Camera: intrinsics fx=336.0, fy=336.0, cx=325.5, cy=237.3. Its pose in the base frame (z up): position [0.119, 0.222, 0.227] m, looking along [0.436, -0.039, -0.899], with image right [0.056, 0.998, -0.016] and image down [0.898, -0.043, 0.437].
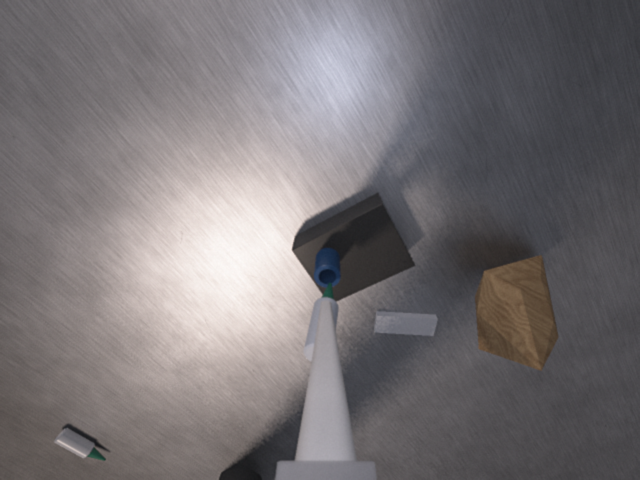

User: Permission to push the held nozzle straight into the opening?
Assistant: Not yet. Tilt the held nozzle's back end 6.1 degrees right and 5.9 degrees towards the camera, pivoting on its leading end. Shift the held nozzle 1.9 mm left and 4.2 mm towards the camera. Then slide it straight in.
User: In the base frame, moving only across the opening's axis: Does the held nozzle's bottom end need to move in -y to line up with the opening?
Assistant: Yes
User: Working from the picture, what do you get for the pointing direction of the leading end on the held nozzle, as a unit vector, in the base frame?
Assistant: [-0.09, 0.11, -0.99]
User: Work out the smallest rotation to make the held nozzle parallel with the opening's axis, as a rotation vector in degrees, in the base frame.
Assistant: [-7, -5, 0]
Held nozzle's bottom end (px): x=330, y=284
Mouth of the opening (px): x=327, y=276
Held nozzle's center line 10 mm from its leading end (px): x=328, y=294
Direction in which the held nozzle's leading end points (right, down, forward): [0.12, -0.52, 0.84]
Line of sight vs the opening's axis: 32.5 degrees
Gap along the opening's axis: 2.0 mm
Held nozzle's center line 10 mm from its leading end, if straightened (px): x=330, y=293
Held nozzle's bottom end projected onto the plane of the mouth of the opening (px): x=330, y=282
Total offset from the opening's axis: 4.6 mm
